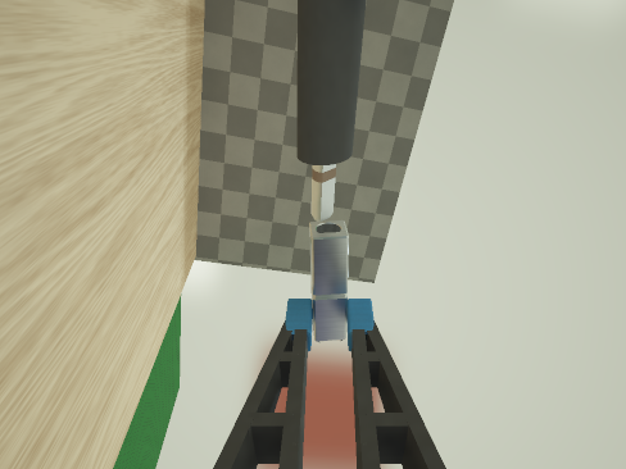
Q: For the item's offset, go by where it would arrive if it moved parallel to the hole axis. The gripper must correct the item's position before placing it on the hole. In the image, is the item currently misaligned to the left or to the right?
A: To the left

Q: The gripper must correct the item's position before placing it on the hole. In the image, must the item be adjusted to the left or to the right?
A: To the right

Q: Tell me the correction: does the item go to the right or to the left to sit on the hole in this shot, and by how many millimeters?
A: To the right, 1.7 millimeters

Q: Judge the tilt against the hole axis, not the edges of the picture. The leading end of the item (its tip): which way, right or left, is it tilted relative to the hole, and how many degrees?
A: Left, 3.1°

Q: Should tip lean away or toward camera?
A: toward

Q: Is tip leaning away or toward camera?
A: away

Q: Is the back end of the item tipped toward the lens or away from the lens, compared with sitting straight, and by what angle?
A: Toward the lens, 4.0°

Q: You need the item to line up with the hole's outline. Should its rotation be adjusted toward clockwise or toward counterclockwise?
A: It should be adjusted toward clockwise.

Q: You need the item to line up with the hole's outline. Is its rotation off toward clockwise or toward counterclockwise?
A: It's off toward counterclockwise.

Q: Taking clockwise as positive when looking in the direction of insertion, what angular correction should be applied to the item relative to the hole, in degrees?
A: 41.7°
